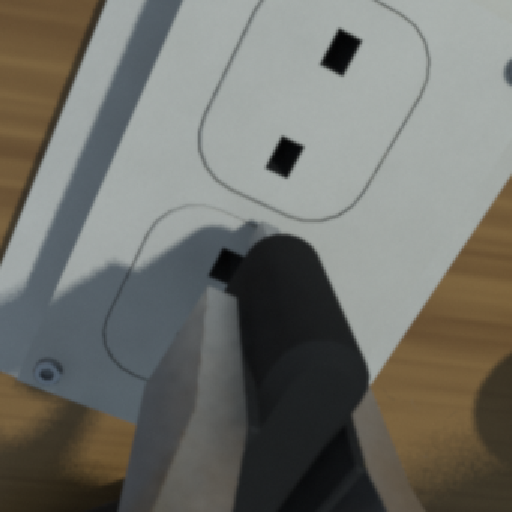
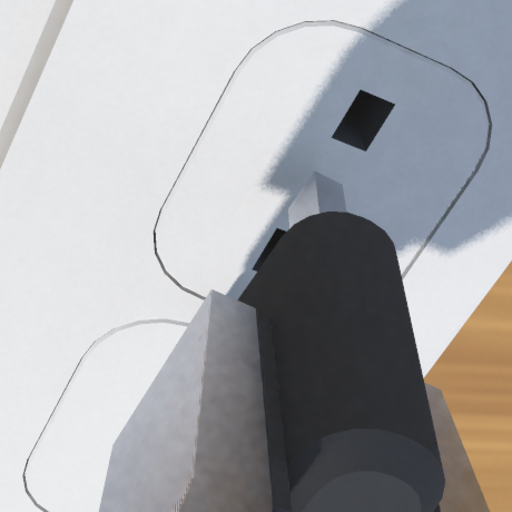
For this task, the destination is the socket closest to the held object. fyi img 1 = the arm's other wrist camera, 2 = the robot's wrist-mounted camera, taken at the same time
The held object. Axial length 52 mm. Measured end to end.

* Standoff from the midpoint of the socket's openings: 3 mm
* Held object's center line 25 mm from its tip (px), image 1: (247, 352)
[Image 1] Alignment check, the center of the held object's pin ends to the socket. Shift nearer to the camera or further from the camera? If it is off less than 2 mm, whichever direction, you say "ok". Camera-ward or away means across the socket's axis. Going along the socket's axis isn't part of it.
Further
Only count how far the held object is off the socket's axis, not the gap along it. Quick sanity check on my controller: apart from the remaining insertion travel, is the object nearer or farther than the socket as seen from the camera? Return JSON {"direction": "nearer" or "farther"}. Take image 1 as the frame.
{"direction": "nearer"}
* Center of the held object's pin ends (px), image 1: (234, 280)
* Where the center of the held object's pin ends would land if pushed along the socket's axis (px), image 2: (267, 244)
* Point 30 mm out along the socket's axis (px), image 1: (195, 397)
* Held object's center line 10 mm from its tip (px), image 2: (272, 306)
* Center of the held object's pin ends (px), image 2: (270, 258)
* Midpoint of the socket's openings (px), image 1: (203, 309)
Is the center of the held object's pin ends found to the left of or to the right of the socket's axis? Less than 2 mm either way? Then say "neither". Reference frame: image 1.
Right
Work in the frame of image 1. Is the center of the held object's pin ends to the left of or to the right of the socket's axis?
Right
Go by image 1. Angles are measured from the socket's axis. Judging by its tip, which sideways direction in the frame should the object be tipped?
Right
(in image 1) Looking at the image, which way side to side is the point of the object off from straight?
Left
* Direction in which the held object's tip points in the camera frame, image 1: [-0.12, -0.41, 0.90]
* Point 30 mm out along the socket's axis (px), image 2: (363, 348)
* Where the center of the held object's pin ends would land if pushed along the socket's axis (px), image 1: (234, 274)
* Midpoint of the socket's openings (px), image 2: (320, 190)
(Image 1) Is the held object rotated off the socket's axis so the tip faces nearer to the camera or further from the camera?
Nearer
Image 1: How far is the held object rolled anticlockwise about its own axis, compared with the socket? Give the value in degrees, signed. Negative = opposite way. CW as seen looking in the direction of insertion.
-3.1
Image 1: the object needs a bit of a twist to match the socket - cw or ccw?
ccw
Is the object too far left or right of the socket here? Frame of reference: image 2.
left
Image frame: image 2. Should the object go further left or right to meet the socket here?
right
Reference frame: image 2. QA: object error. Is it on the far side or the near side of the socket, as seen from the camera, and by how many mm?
Far side, 7 mm
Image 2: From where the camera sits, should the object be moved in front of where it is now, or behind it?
in front
